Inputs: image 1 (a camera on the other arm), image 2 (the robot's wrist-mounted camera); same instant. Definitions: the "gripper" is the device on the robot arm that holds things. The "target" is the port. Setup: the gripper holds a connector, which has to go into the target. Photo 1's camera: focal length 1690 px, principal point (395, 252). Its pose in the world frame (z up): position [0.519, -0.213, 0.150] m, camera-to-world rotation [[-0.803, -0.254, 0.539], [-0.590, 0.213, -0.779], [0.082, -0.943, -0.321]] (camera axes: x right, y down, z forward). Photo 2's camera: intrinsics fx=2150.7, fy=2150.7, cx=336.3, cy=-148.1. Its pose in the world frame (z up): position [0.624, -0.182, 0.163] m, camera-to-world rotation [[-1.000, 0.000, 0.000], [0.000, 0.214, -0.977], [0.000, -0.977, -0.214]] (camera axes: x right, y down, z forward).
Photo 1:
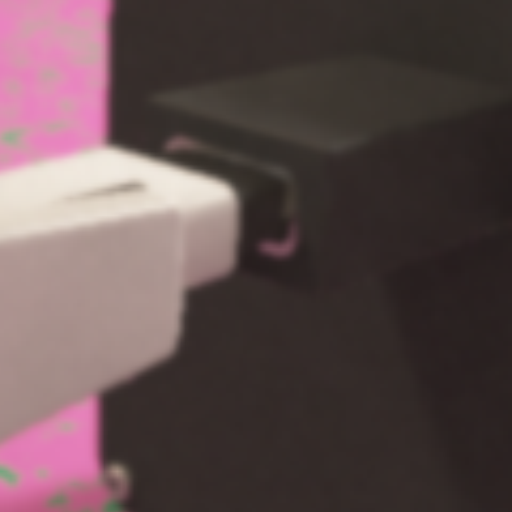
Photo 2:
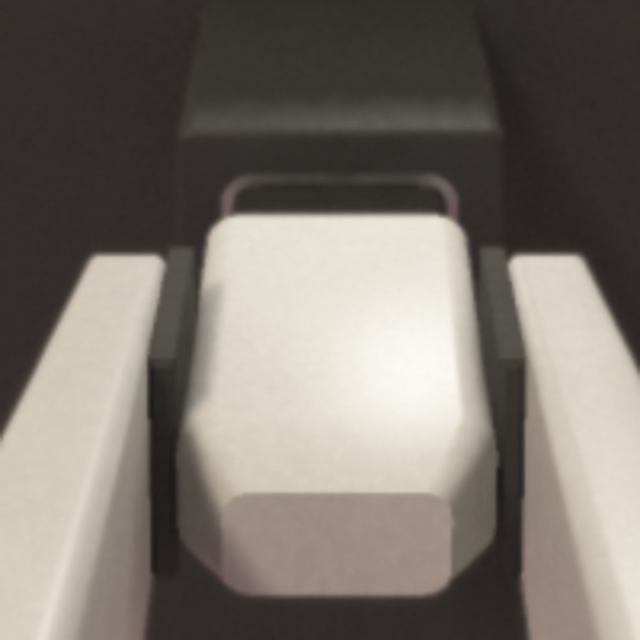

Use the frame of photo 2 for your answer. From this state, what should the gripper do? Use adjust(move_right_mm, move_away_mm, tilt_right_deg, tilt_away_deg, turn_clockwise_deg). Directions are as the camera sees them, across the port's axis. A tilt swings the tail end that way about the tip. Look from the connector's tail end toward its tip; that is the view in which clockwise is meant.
adjust(0.2, 0.2, 0, 0, 0)

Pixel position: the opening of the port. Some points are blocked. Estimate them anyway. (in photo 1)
(229, 195)

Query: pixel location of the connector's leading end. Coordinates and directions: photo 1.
(226, 193)

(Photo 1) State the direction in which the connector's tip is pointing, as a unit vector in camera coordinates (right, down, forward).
[0.59, -0.21, 0.78]

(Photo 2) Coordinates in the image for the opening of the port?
(339, 228)

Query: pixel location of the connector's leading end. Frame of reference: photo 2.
(336, 227)

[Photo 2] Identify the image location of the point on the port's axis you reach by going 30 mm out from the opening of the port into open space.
(340, 415)

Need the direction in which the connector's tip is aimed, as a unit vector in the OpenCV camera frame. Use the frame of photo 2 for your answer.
[0.00, -0.21, 0.98]

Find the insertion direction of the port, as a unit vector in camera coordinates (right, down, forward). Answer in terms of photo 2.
[0.00, -0.21, 0.98]

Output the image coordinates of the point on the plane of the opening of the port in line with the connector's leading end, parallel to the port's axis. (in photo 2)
(336, 226)

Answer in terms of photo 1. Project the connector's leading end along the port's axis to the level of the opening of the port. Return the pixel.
(227, 193)
